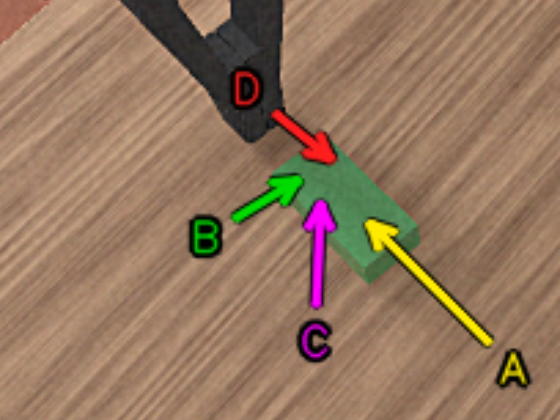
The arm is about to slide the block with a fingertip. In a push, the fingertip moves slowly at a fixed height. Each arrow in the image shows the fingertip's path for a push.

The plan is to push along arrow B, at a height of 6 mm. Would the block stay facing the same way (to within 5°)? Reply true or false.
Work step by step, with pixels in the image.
The push goes from [236, 217] to [297, 180].
In the image, it goes mostly right.
The center of mass is at [346, 208].
The push's line passes above the center of mass.
Pushing right, above the center of mass, turns it clockwise.
Answer: false
